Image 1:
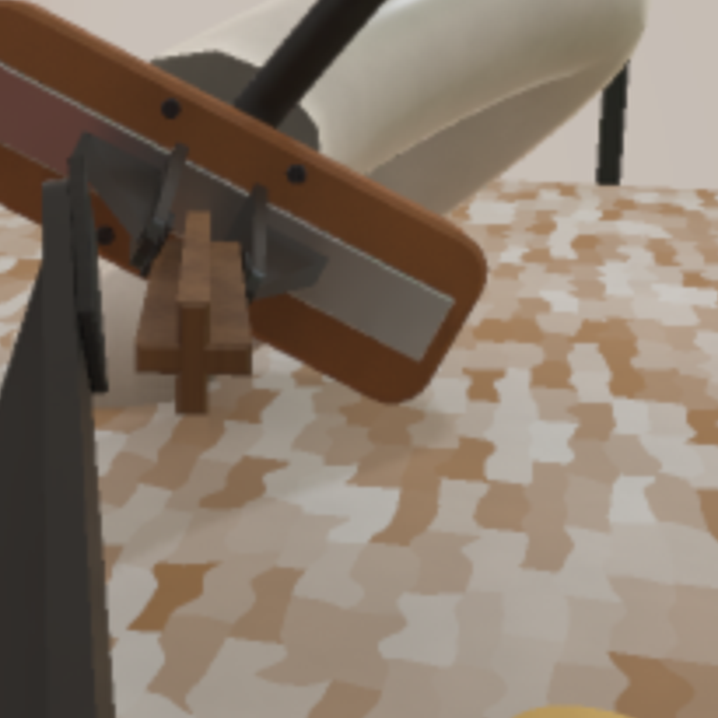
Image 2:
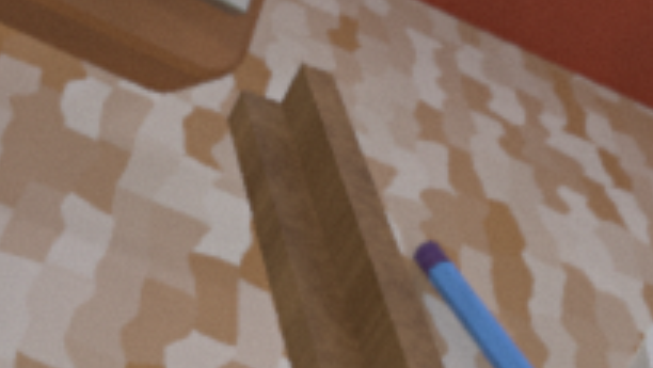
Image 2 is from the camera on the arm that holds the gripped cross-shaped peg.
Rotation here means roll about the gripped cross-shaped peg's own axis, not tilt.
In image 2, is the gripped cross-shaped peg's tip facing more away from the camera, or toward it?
Away
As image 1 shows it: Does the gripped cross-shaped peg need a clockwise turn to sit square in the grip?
Yes
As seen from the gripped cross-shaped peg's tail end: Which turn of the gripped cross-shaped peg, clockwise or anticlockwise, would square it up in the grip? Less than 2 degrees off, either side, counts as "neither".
Anticlockwise
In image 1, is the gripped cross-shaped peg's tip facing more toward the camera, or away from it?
Toward
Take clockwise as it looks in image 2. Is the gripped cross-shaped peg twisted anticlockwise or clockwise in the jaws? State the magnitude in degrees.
Clockwise, 27 degrees
